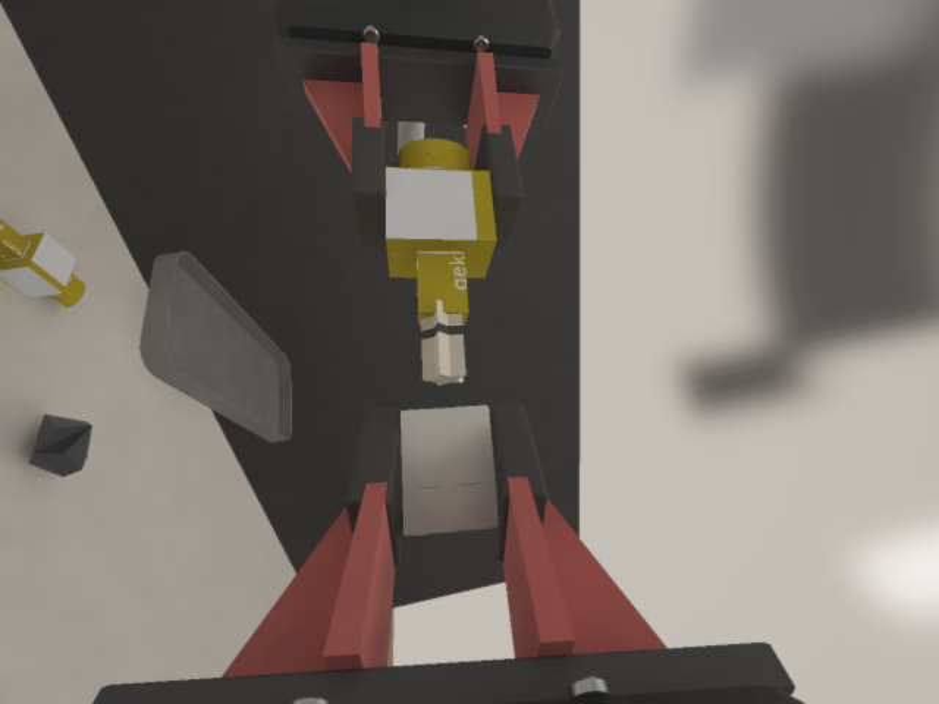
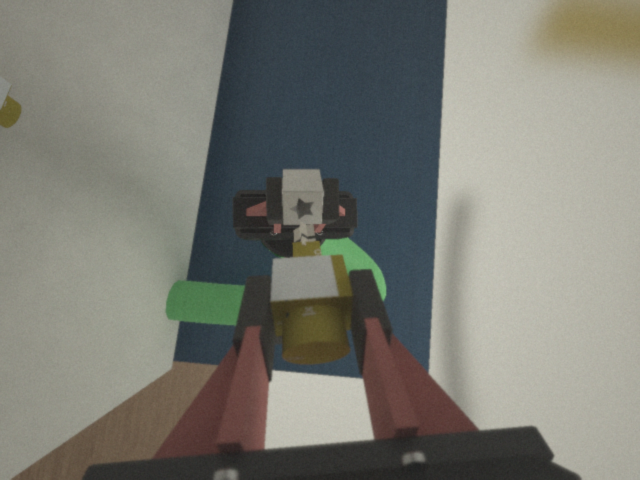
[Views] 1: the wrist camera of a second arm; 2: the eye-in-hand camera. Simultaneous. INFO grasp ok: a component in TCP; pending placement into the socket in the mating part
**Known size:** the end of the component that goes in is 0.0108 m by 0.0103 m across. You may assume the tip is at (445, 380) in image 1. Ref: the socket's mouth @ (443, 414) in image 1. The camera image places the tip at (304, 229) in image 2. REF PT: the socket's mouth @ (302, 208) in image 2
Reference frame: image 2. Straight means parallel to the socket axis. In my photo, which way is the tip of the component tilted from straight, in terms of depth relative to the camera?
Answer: Away from the camera

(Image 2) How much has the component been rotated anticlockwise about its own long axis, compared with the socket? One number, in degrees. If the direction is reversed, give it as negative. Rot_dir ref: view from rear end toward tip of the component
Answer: 2.7
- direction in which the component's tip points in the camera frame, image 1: [0.07, 0.94, -0.34]

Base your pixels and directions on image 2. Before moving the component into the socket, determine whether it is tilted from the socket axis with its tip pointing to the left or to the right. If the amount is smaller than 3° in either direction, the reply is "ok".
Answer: ok

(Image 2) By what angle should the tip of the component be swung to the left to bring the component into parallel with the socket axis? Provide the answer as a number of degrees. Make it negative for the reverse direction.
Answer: -0.9
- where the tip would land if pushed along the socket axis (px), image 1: (447, 408)
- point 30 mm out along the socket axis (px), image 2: (305, 244)
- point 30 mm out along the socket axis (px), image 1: (437, 308)
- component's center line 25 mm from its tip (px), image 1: (441, 290)
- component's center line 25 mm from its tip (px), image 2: (307, 259)
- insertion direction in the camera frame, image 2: [-0.08, -0.61, 0.79]
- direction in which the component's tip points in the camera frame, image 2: [-0.10, -0.58, 0.81]

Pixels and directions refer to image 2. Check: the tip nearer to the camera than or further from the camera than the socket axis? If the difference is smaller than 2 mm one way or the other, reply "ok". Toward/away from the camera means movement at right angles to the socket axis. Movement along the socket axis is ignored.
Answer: further

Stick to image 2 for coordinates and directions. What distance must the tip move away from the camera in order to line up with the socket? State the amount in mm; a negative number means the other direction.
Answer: -8.2
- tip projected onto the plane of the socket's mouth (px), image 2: (303, 221)
